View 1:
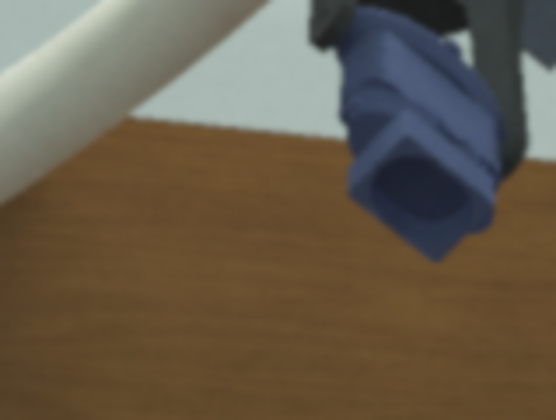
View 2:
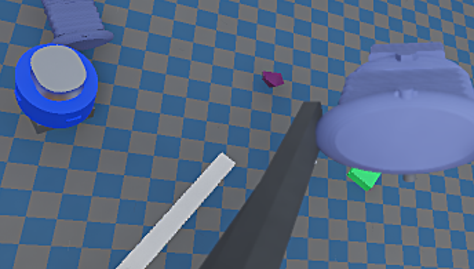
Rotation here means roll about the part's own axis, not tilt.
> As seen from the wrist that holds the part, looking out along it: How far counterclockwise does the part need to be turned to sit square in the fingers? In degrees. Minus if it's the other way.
-2.1

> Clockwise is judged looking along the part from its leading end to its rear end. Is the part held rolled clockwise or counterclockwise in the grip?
clockwise
